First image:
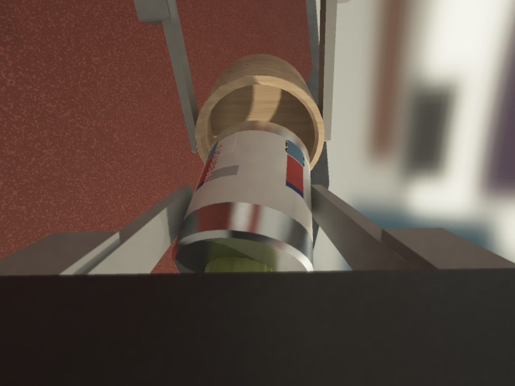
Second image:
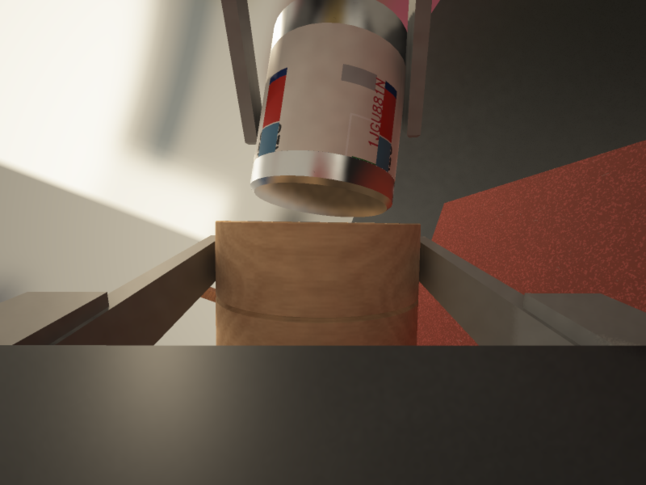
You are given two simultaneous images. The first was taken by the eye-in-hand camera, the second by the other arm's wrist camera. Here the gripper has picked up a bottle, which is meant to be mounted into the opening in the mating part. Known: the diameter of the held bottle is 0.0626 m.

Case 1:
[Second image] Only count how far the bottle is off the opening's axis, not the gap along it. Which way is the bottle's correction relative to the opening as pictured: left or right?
Left
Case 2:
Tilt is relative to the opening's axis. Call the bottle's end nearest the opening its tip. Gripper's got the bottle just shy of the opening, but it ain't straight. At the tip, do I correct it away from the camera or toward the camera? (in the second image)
Away
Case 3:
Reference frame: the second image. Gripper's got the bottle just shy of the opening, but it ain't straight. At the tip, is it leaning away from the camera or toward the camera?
Toward
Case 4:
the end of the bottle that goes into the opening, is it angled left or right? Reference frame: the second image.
left
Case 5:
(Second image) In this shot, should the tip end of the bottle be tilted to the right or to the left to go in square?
It should be tilted to the right.
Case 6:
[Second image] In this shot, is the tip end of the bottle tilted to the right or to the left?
It's tilted to the left.
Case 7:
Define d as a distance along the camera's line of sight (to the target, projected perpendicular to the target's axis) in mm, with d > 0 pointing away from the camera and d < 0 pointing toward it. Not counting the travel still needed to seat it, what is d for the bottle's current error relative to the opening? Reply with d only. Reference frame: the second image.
9
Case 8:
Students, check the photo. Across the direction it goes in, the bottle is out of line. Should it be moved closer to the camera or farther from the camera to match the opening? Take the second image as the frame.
Closer
